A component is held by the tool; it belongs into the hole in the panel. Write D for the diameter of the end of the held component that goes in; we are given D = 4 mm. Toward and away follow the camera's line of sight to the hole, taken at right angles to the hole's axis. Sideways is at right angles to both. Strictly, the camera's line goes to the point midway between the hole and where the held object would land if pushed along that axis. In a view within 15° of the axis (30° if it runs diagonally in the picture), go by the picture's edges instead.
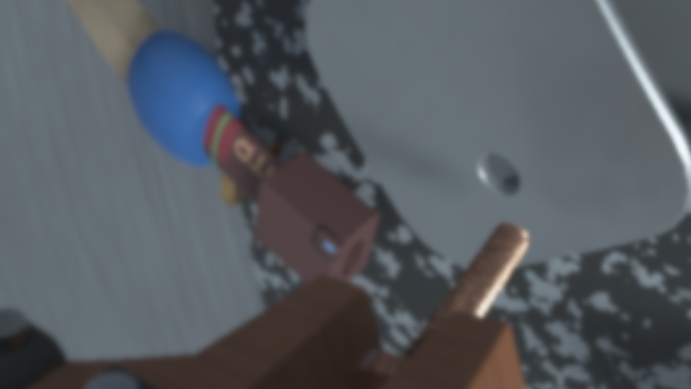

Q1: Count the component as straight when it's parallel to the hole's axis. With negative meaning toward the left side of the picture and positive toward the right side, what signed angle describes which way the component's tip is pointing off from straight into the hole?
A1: -4°
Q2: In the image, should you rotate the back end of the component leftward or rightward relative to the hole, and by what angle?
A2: Leftward, 4°
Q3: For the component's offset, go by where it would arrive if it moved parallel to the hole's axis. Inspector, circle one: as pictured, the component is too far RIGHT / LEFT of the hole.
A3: Right
